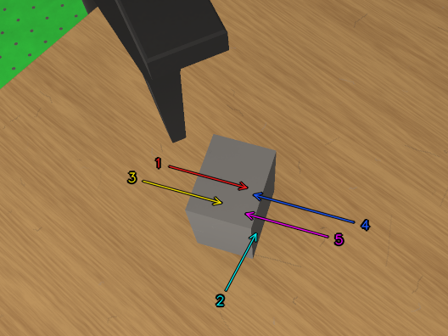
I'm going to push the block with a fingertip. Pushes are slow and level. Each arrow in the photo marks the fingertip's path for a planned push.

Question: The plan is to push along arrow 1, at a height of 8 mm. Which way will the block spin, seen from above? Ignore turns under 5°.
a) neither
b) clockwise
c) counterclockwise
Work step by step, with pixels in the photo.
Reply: The push goes from [169, 166] to [246, 187].
In the photo, it goes mostly right.
The center of mass is at [234, 199]. Projected to the push's height, it's at [235, 211].
The push's line passes above the center of mass.
Pushing right, above the center of mass, turns it clockwise.
Answer: b
